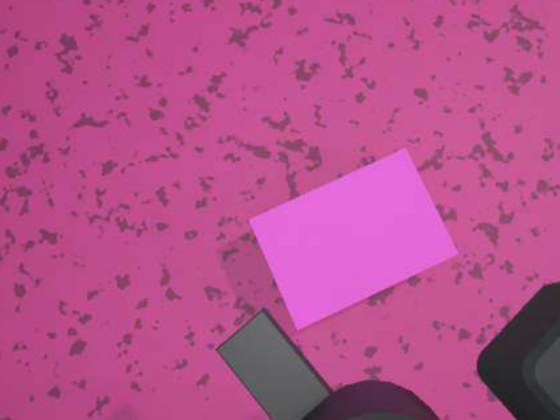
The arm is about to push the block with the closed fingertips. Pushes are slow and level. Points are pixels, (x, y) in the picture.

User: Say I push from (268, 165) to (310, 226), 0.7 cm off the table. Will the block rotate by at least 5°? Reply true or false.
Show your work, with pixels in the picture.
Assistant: In the picture, it goes mostly down.
The center of mass is at (351, 238).
The push's line passes left of the center of mass.
Pushing down, left of the center of mass, turns it counterclockwise.
Answer: true
